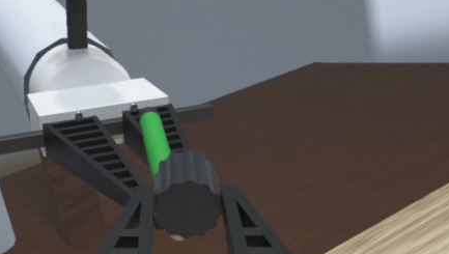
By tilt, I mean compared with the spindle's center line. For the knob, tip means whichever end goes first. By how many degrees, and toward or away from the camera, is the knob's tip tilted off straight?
3.9 degrees, away from the camera.
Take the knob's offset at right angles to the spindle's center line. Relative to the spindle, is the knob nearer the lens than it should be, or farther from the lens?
Nearer
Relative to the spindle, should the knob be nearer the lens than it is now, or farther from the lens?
Farther
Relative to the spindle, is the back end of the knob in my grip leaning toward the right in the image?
No
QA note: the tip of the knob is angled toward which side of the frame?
Right
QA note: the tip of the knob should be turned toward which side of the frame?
Left
